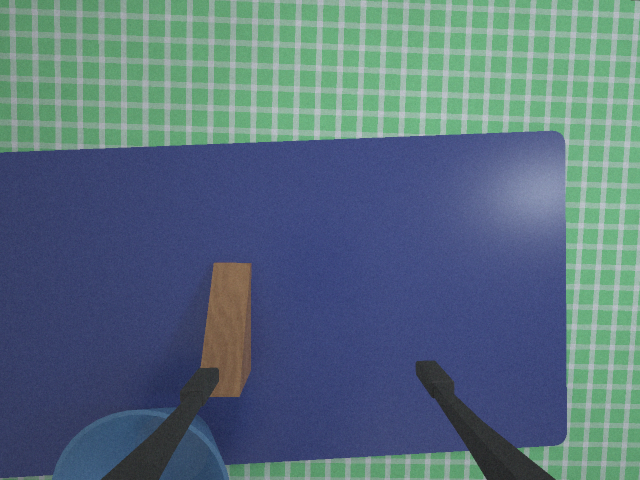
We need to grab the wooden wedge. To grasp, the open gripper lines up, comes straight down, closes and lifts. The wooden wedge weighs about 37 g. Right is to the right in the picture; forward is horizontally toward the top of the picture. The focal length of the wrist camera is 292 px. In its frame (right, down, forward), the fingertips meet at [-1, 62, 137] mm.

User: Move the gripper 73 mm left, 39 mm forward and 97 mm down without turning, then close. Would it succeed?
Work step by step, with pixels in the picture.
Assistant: Open fingertips: [165, 265] and [282, 261]
Their height above the table: 18 mm
Way in: clear.
Between the pads: nothing. They close 15 mm short of it.
Answer: No.

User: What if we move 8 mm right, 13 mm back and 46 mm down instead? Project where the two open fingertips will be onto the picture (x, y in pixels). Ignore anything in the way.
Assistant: [256, 357] and [402, 352]

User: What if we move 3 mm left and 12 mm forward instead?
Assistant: [212, 350] and [409, 344]
